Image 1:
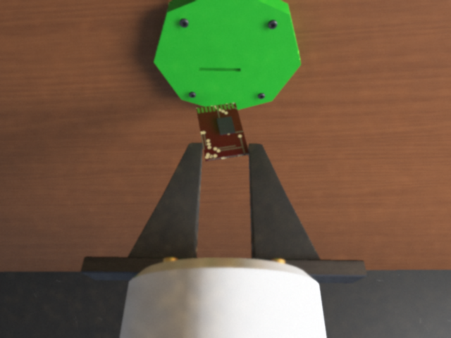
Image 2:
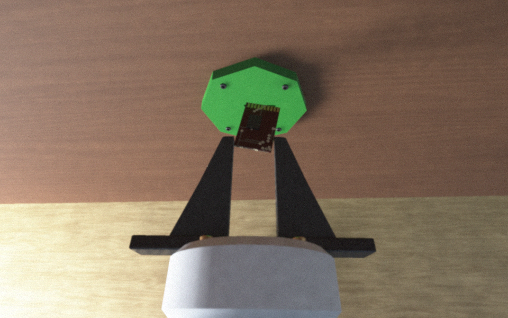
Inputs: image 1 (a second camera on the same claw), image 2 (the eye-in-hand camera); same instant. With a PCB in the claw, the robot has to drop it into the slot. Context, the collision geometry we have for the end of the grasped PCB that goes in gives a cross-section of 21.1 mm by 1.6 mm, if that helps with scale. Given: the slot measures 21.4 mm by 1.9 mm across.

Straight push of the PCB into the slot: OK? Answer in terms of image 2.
No. Swing the PCB's back end 11.2 degrees right, pivoting on its tip. Shift the PCB 2.3 mm left and 13.6 mm farther from the camera. Then guide it straight in.
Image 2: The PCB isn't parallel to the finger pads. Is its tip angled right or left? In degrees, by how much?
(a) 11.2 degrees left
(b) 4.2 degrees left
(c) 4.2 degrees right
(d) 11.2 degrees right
d
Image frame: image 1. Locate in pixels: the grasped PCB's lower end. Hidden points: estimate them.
(215, 105)
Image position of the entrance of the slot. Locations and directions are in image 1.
(219, 69)
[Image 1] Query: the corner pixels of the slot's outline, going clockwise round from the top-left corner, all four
(198, 67), (240, 68), (240, 71), (198, 70)
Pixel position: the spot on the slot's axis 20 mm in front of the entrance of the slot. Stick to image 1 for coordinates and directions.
(218, 98)
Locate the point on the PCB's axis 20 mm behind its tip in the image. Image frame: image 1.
(222, 135)
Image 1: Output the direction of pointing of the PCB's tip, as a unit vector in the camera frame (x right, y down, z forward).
[-0.18, -0.85, 0.50]
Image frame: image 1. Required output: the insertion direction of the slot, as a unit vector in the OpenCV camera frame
[0.01, -0.86, 0.51]
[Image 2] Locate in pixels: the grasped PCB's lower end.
(263, 105)
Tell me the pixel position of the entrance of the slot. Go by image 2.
(259, 105)
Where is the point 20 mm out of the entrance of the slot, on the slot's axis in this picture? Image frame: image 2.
(259, 129)
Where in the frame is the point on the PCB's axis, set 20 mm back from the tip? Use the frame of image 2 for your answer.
(256, 130)
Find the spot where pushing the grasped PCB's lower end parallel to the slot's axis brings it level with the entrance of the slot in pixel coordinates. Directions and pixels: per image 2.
(263, 91)
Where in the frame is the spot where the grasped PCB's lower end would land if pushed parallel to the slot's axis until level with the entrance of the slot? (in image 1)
(216, 89)
